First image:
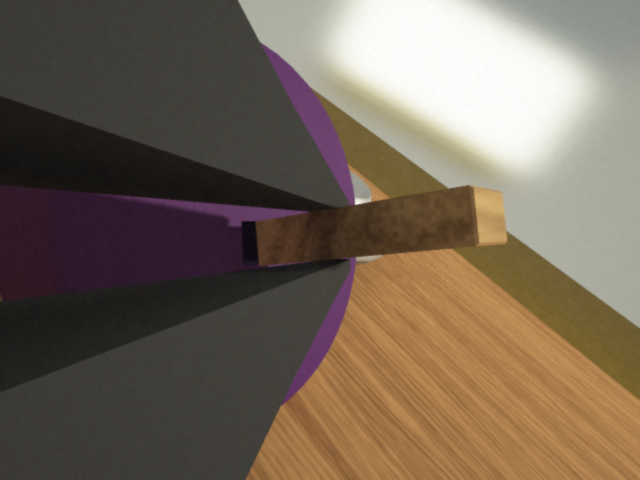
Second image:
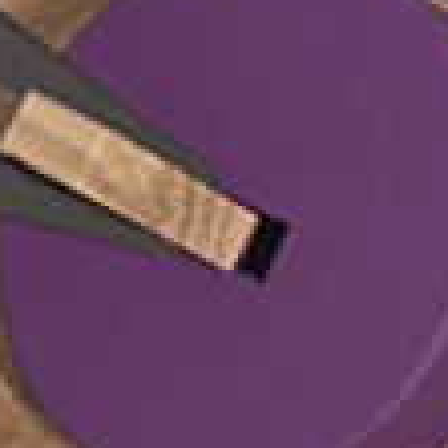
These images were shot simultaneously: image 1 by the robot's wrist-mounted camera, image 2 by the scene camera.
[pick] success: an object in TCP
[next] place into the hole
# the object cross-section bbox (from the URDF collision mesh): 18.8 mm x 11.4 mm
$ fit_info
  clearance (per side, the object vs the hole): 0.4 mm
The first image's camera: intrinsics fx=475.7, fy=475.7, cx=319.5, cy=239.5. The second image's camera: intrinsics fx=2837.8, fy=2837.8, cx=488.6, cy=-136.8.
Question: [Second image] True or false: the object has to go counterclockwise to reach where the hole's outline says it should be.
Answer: True.

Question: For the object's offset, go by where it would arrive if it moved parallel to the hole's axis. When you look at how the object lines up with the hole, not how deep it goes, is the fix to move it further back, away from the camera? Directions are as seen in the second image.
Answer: No

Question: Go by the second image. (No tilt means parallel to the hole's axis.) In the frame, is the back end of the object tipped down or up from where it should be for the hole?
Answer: up
